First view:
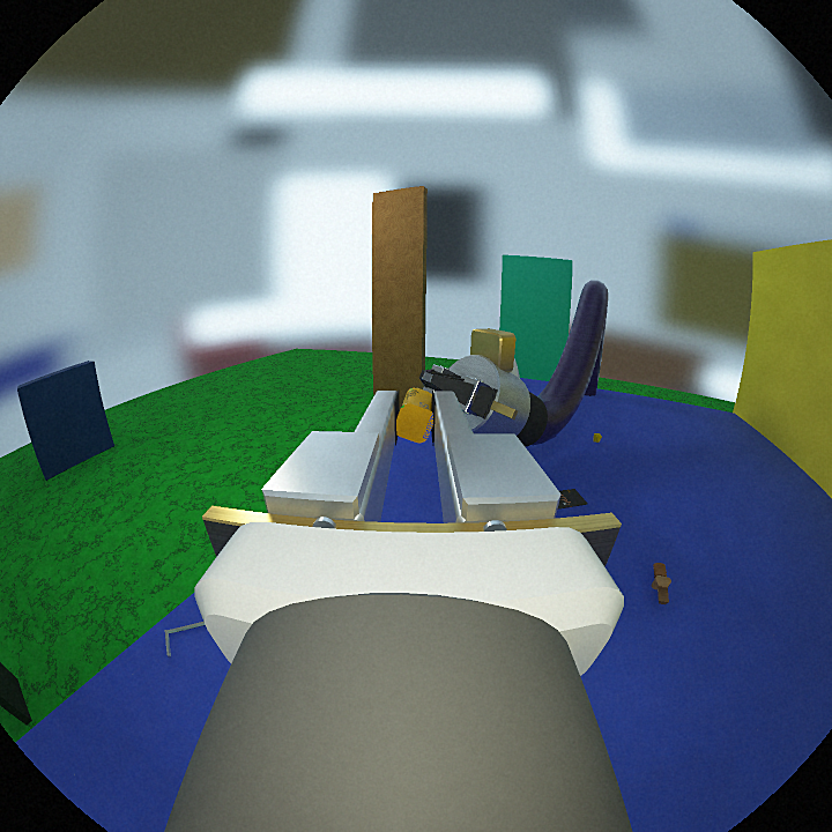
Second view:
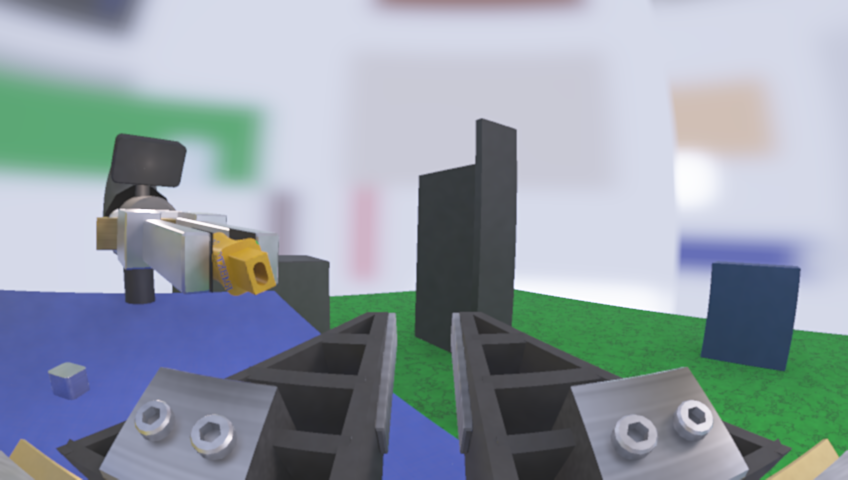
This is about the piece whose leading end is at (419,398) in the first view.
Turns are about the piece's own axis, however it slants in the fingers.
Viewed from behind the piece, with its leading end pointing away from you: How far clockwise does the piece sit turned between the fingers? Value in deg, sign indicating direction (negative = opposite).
18.8
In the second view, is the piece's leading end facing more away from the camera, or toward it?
toward
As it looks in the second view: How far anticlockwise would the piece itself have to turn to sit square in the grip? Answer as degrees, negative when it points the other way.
-18.8
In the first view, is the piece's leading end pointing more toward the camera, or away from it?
away
